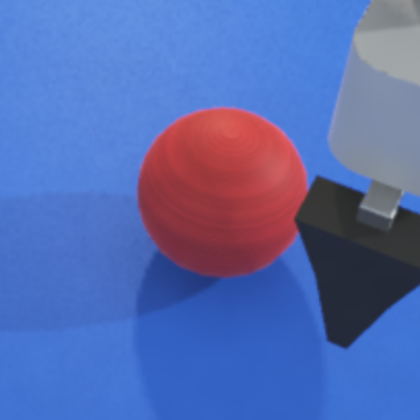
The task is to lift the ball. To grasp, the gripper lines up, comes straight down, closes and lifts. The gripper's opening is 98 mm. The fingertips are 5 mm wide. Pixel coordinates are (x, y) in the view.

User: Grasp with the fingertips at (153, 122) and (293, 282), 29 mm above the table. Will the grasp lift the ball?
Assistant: Yes.
